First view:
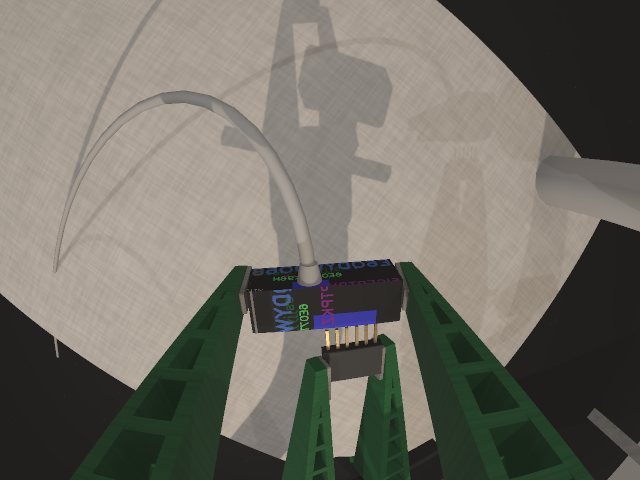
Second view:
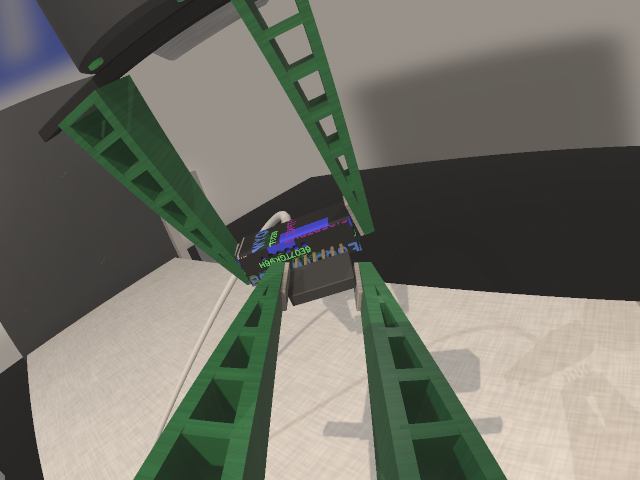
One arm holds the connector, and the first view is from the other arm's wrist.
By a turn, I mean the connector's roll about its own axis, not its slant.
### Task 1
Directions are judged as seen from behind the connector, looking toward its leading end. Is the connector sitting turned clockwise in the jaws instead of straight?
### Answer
No
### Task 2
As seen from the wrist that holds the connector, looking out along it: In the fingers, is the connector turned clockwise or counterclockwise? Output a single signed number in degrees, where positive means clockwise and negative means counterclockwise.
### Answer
-18.9
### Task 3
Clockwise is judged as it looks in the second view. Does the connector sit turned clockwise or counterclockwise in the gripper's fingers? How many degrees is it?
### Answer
18.9 degrees counterclockwise
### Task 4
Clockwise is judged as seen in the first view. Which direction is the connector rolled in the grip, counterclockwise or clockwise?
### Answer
Clockwise
